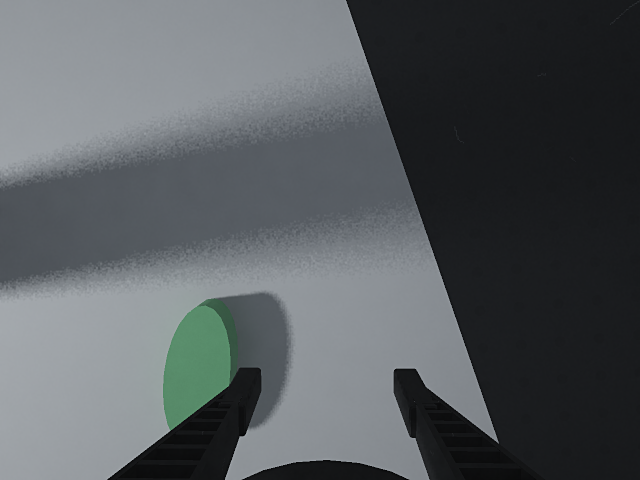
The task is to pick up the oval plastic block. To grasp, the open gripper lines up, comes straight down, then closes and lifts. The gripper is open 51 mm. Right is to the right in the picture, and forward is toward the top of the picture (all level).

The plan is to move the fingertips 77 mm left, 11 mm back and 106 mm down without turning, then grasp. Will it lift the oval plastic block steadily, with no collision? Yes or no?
Yes
